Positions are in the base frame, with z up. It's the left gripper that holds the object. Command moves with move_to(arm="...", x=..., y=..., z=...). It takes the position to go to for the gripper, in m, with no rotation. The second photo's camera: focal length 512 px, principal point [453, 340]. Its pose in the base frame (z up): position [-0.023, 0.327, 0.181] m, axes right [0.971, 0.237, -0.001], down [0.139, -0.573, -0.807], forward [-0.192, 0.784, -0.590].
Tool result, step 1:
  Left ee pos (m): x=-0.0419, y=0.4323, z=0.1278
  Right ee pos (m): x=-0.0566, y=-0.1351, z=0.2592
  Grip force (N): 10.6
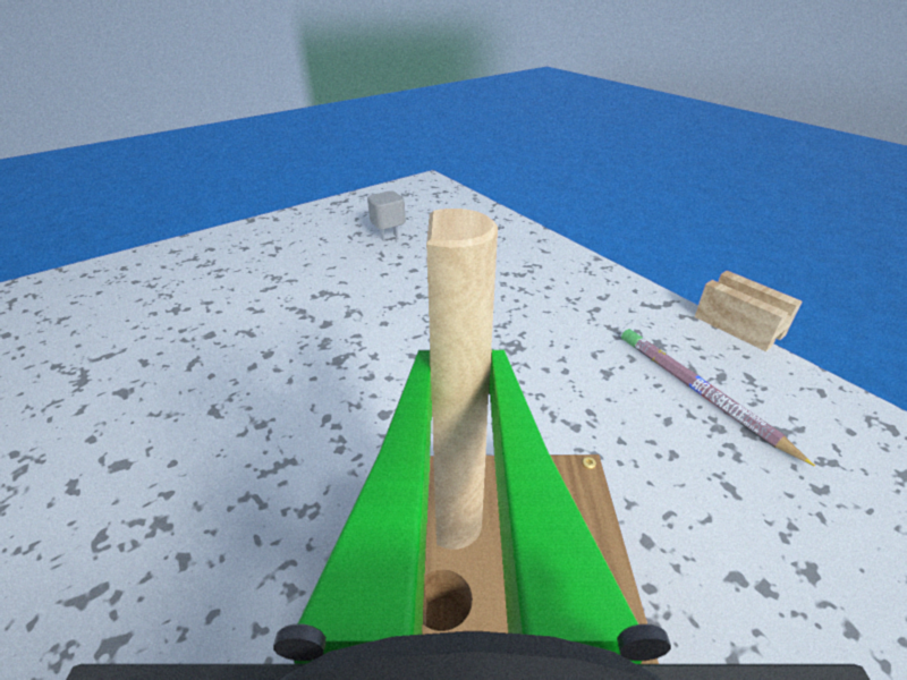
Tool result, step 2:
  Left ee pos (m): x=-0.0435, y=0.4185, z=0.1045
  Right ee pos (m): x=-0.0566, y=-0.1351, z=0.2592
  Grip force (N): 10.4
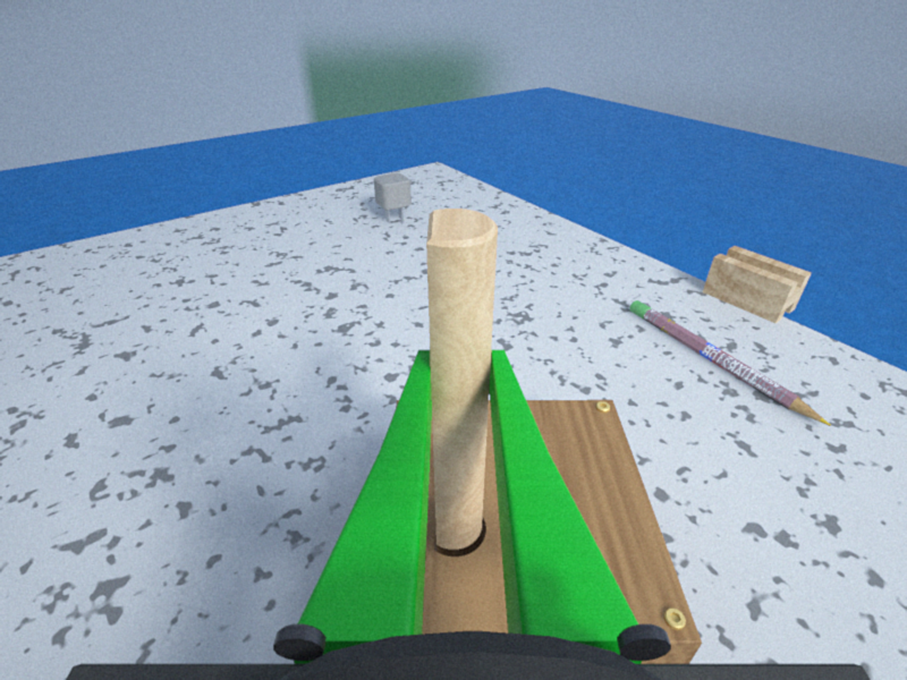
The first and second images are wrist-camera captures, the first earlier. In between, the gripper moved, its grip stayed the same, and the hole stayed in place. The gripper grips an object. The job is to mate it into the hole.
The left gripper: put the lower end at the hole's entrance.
move_to(arm="left", x=-0.0436, y=0.4205, z=0.1002)

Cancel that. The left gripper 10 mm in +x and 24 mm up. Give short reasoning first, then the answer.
Now at x=-0.0435, y=0.4185, z=0.1045
Move by x=0.0100, y=0.0000, z=0.0240
x: -0.0435 + 0.0100 = -0.0335
y: 0.4185 + 0.0000 = 0.4185
z: 0.1045 + 0.0240 = 0.1285
So: move_to(arm="left", x=-0.0335, y=0.4185, z=0.1285)

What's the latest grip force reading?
10.4 N
